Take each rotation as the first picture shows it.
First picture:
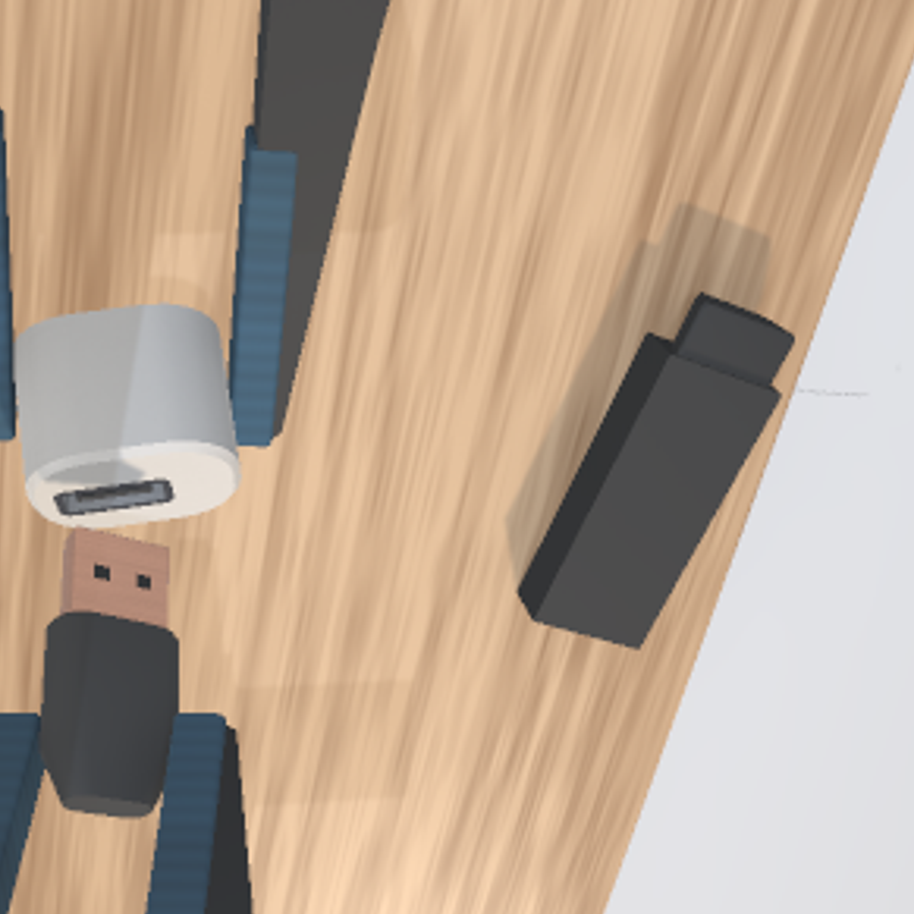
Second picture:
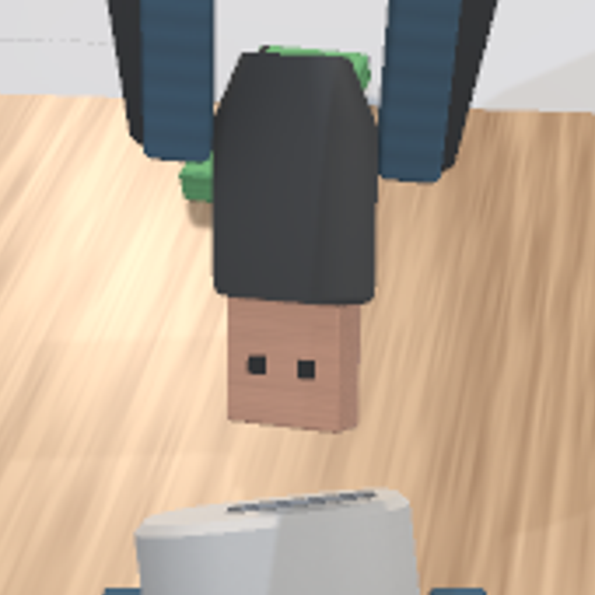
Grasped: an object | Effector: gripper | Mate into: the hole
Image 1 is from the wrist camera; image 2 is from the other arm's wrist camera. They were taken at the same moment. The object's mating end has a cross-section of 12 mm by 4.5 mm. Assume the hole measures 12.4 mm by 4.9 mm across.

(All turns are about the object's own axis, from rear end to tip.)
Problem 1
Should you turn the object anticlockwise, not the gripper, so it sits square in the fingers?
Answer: yes
